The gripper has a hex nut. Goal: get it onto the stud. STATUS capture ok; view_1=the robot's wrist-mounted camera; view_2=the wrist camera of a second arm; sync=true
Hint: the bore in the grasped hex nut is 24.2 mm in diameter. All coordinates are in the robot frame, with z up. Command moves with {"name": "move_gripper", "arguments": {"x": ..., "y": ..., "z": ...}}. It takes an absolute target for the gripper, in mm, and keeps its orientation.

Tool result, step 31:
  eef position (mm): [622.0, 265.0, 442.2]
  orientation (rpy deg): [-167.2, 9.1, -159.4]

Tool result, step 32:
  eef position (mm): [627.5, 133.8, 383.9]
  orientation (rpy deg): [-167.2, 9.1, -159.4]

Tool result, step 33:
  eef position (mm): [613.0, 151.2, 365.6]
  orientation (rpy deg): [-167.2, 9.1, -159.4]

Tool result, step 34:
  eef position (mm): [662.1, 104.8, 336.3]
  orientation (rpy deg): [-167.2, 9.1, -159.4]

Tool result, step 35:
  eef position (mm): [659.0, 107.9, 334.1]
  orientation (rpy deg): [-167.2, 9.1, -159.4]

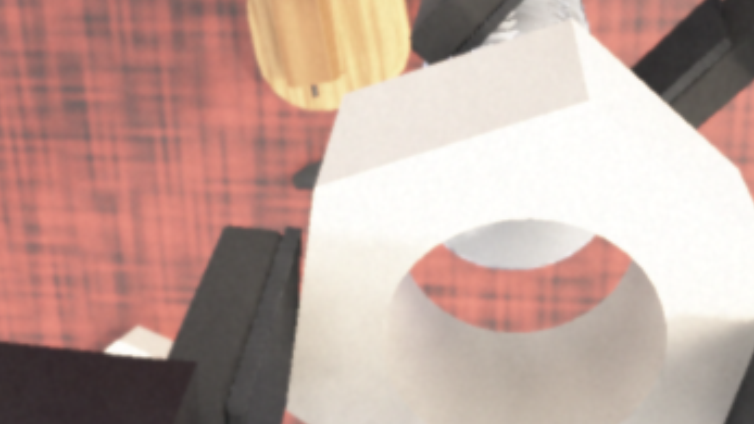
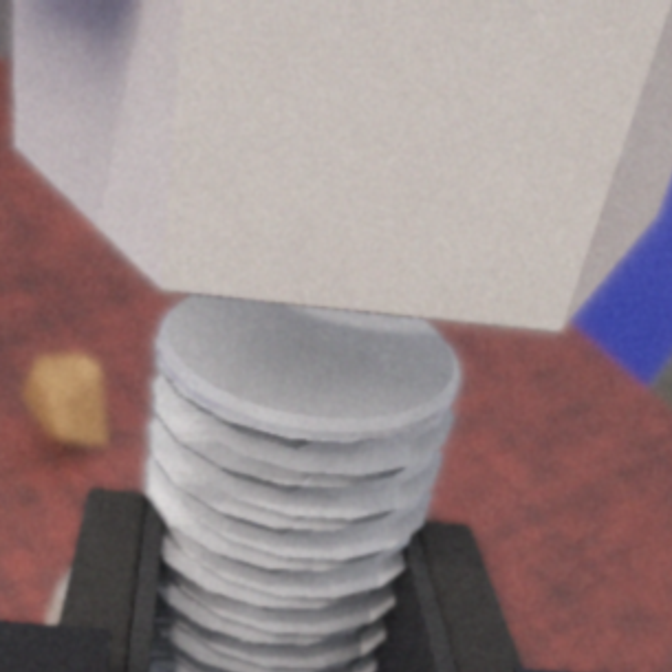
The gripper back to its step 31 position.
{"name": "move_gripper", "arguments": {"x": 622.0, "y": 265.0, "z": 442.2}}
